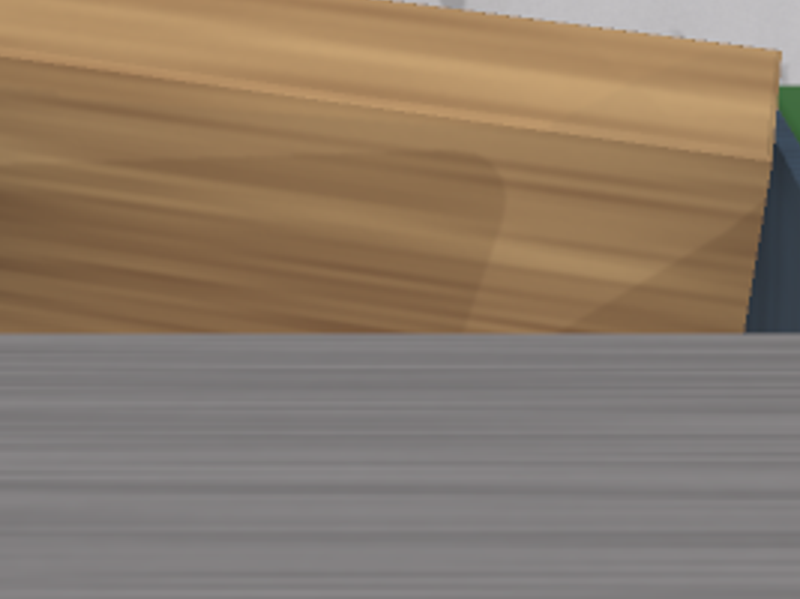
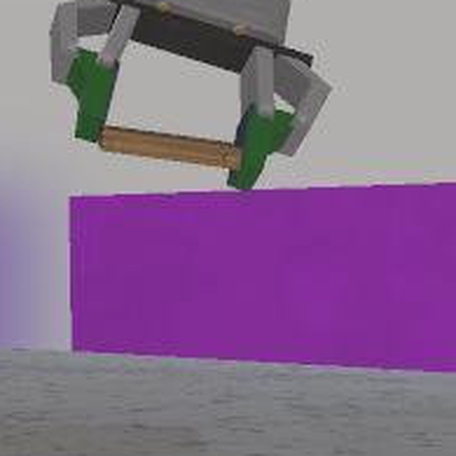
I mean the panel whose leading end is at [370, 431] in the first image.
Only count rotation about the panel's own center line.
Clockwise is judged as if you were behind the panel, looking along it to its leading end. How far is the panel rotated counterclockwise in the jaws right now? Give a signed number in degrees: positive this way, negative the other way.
-10
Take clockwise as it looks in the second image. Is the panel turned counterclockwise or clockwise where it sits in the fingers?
counterclockwise
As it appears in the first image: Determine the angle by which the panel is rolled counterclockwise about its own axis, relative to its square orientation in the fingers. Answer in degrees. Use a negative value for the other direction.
-10
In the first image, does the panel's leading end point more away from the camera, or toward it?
away
